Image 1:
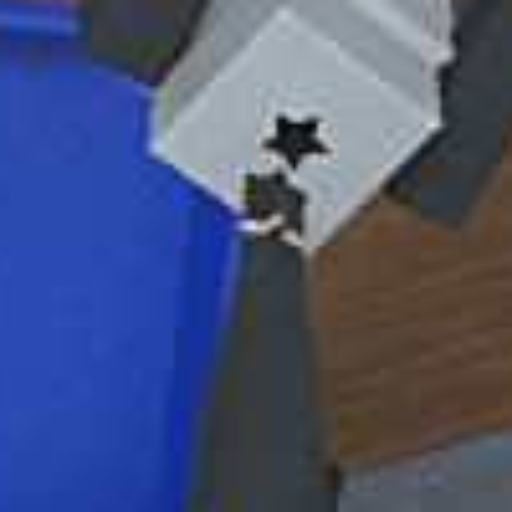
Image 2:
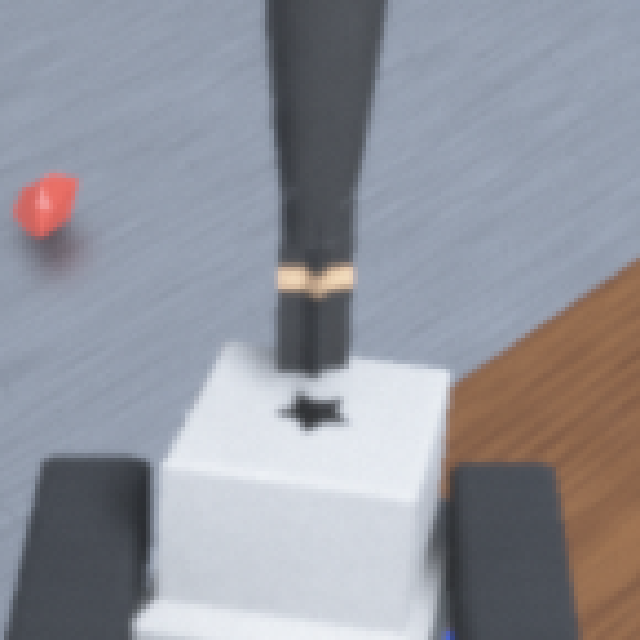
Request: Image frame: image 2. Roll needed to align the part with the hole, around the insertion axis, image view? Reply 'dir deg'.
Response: cw 20
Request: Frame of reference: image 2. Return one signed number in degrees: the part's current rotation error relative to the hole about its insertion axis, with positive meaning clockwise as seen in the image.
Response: -20
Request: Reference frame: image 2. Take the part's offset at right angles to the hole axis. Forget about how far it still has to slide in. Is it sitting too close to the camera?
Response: No
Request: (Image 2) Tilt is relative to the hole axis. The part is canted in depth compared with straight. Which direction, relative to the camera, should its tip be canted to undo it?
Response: Away from the camera
